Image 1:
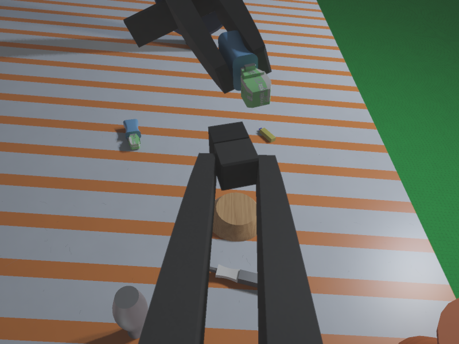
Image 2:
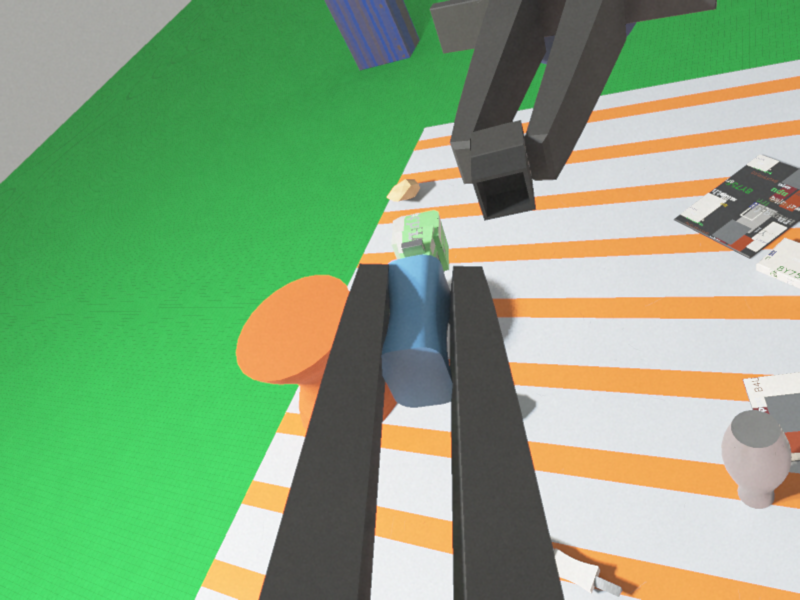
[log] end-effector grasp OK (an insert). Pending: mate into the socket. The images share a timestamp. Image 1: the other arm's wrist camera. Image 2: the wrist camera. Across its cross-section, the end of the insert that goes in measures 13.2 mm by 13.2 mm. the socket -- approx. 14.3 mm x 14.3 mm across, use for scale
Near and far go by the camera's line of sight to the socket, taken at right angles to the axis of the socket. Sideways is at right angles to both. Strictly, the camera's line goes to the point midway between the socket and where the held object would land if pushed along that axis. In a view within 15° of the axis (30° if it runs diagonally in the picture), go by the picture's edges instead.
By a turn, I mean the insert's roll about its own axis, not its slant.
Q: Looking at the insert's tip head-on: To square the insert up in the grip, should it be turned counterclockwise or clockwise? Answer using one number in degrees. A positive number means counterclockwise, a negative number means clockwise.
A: 16

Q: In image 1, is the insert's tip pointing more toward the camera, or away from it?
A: Toward

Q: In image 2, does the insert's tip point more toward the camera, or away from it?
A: Away
